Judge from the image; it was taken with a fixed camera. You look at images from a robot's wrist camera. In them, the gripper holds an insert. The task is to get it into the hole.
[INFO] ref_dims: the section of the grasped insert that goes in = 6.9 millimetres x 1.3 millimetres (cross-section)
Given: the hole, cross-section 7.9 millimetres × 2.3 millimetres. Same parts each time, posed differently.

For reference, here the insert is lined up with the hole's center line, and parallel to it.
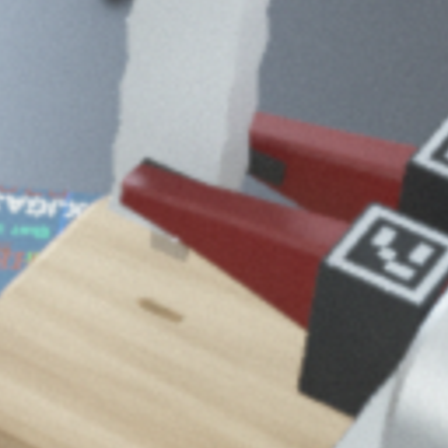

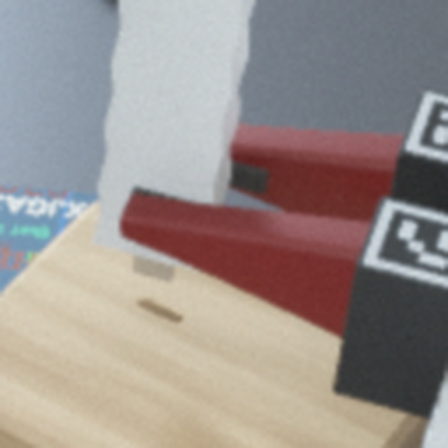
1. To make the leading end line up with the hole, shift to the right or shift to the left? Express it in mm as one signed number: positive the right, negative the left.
2
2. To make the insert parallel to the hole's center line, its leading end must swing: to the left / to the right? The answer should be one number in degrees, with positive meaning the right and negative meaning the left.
0
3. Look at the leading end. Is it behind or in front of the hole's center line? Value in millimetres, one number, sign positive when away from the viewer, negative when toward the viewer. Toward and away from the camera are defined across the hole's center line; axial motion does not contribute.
-1
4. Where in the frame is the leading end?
[152, 275]

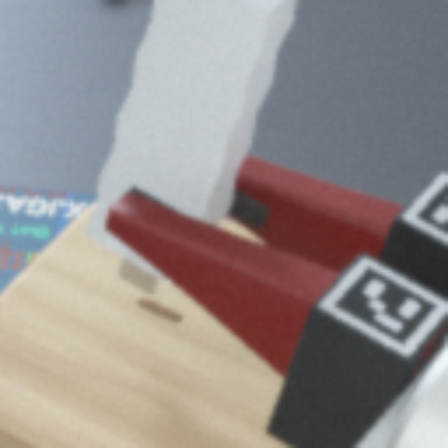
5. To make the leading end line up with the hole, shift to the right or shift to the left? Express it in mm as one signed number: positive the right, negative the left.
4
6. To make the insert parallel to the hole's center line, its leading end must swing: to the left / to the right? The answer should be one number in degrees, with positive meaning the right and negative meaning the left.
8
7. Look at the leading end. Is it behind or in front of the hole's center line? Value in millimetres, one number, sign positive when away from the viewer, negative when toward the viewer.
-2
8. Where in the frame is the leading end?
[136, 283]

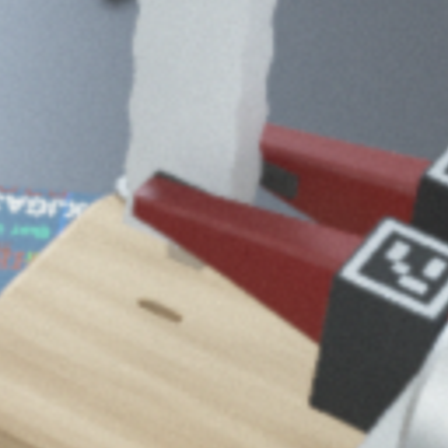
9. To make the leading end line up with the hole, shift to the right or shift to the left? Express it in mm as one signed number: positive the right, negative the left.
-3
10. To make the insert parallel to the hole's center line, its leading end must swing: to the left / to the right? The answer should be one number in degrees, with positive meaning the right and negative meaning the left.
-2
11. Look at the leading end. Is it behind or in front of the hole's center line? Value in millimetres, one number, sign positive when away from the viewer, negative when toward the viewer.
-2
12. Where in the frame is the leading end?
[185, 262]

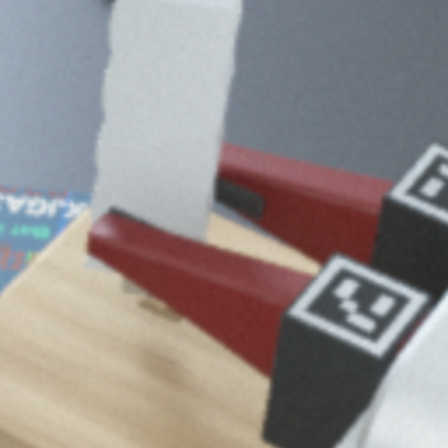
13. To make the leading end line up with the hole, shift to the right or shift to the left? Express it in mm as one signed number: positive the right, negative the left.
3
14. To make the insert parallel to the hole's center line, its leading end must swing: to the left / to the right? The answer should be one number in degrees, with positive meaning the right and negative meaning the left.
0
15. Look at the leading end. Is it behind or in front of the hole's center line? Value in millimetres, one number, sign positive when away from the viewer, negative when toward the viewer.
0
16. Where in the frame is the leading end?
[141, 293]

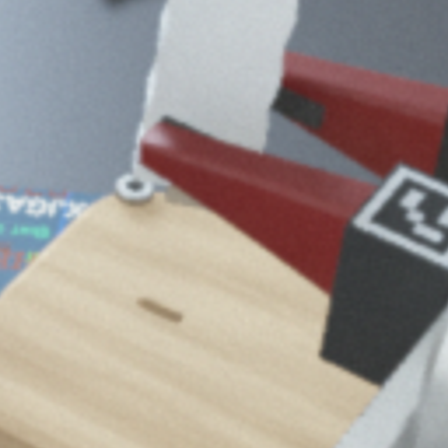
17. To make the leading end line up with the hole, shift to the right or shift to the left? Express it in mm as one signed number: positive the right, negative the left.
-2
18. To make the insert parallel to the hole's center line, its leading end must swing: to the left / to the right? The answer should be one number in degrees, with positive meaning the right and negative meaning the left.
4
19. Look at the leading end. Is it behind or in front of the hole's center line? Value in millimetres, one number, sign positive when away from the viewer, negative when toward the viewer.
-3
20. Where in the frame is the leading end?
[186, 203]

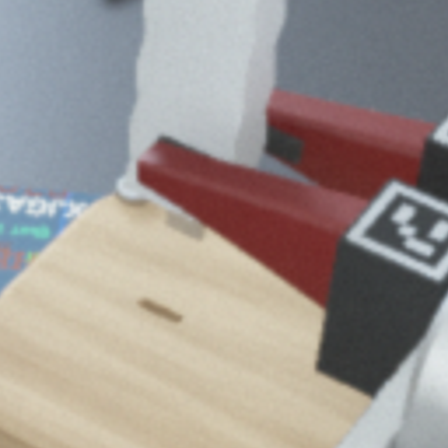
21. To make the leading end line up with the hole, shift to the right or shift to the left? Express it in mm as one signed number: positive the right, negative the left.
-2
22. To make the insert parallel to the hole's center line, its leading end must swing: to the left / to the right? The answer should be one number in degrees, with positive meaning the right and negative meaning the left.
0
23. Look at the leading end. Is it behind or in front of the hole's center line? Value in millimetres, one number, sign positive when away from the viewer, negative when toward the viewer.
-1
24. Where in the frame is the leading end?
[184, 231]

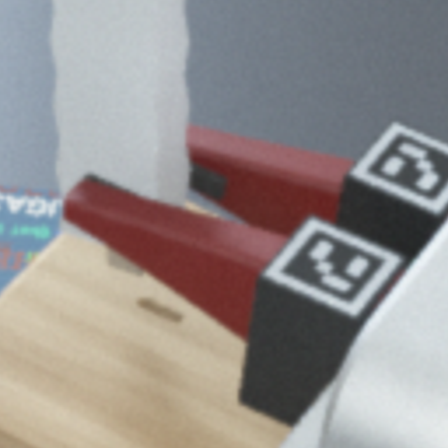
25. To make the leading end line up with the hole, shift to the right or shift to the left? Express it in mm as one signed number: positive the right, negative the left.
6
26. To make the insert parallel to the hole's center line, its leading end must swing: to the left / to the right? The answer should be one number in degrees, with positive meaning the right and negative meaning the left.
-7
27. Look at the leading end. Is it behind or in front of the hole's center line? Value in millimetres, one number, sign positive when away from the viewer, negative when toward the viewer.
3
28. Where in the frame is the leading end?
[125, 269]
